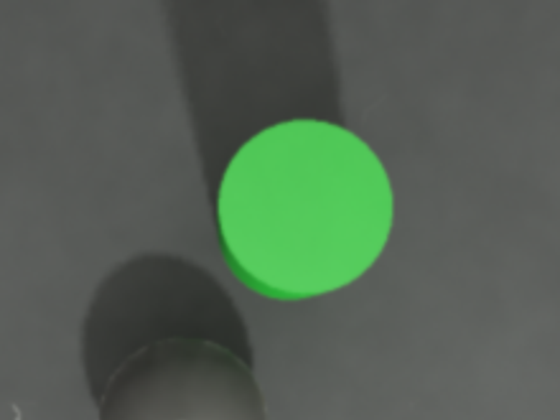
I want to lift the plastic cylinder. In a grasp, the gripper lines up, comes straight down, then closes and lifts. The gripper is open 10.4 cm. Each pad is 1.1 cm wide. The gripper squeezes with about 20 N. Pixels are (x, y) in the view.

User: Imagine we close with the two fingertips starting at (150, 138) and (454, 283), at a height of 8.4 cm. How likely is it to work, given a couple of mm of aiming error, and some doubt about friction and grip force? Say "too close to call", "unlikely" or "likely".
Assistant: likely
